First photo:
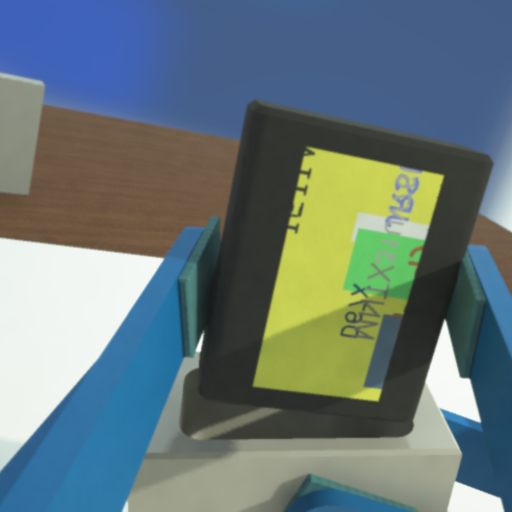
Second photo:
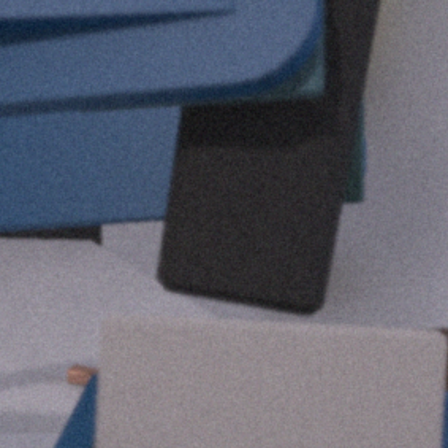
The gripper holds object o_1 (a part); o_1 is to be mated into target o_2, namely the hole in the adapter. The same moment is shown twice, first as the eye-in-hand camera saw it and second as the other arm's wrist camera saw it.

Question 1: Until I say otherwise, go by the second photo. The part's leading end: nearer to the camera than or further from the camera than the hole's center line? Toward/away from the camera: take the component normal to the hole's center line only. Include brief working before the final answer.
The second photo: leading end at (243, 288), hole at (263, 327)
The first photo: leading end at (303, 389), hole at (296, 399)
Let g be the gap along the axis, d the offset away from the second photo's camera, and s the offset to the right in the second photo
s ≈ -3.0 mm
In the second photo it looks 5.1 mm out along the axis: 1.0 g - 0.02 d = 5.1
In the first photo it looks 1.4 mm across the axis (right is positive): -0.98 d - 0.2 s = 1.4
Solving: g = 5.1 mm, d = -0.8 mm
=> nearer

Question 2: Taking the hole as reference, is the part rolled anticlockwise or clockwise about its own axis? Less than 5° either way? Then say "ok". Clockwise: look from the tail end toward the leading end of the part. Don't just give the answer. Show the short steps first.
Across its leading end, its midline runs from (181, 277) to (305, 299)
Matched to the hole, that would run from (182, 277) to (305, 299)
So it's rolled about 1° anticlockwise
=> ok

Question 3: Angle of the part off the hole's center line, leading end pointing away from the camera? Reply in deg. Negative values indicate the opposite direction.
9

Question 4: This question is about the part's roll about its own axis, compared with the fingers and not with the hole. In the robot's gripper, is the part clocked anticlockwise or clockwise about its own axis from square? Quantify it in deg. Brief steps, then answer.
Across its leading end, its midline runs from (181, 277) to (305, 299)
Square in the fingers, that would run from (184, 276) to (304, 300)
So it's rolled about 13° anticlockwise
=> anticlockwise, 13°

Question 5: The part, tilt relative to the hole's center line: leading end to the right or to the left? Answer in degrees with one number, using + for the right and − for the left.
-7

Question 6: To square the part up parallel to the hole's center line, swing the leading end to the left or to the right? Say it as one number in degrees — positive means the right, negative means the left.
7
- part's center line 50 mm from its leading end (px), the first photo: (361, 156)
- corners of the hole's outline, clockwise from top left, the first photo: (185, 366), (390, 367), (420, 437), (177, 440)
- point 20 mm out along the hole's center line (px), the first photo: (304, 320)
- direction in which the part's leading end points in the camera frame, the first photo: [-0.22, 0.94, 0.27]
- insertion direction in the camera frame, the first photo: [-0.09, 0.91, 0.41]
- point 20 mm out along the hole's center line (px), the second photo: (271, 178)
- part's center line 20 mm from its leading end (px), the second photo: (269, 136)
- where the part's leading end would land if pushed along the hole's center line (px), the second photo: (241, 325)
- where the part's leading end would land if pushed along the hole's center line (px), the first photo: (301, 408)

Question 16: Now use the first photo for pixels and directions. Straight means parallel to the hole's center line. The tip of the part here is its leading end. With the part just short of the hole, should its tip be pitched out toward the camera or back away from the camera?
Back away from the camera

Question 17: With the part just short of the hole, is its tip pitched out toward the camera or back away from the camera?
Out toward the camera
